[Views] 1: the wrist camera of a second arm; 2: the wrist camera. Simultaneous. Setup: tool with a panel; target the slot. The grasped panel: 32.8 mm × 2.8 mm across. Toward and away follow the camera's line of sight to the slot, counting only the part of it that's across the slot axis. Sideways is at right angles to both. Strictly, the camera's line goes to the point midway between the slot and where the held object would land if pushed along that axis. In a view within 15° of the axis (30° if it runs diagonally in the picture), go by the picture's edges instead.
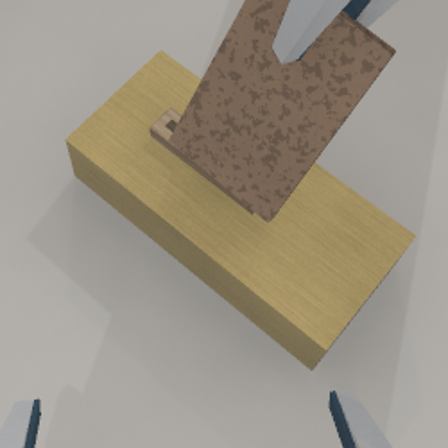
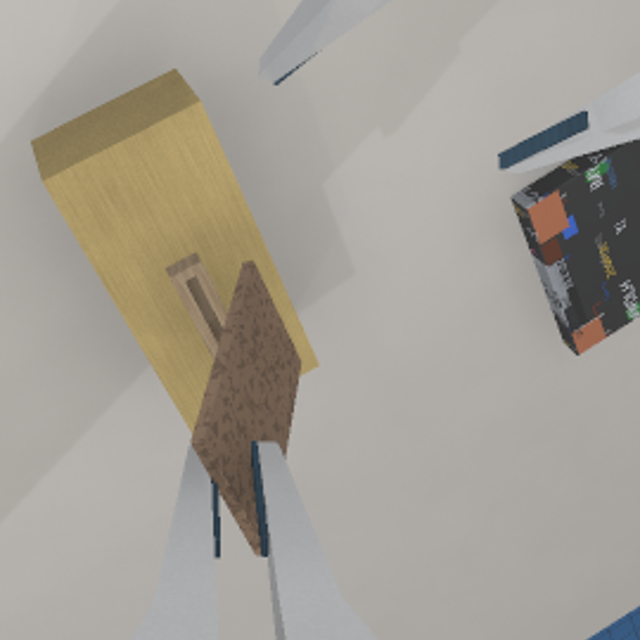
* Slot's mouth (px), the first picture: (211, 155)
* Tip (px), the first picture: (219, 179)
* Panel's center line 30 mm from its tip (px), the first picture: (274, 93)
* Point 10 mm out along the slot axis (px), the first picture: (212, 138)
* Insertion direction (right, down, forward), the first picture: [-0.01, 0.45, 0.89]
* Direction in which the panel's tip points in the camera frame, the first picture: [-0.39, 0.67, 0.64]
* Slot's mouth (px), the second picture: (213, 322)
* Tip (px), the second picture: (273, 313)
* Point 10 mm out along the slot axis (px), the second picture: (224, 344)
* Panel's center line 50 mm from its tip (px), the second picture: (236, 478)
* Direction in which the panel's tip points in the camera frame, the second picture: [0.18, -0.52, 0.83]
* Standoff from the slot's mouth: 24.3 mm
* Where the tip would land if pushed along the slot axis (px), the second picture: (241, 262)
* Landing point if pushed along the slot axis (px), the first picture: (215, 217)
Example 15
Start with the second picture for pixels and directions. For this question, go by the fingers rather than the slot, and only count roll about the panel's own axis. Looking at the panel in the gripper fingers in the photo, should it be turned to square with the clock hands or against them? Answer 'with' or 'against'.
with
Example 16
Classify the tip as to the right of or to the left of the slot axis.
Right
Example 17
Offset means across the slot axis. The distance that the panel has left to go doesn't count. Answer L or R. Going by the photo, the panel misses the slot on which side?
R
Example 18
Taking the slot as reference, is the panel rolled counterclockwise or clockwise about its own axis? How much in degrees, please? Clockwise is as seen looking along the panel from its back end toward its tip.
Counterclockwise, 1°
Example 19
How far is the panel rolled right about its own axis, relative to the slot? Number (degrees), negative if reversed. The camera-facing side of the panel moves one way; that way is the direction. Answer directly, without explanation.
-1
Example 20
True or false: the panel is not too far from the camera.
True
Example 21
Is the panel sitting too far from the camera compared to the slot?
No
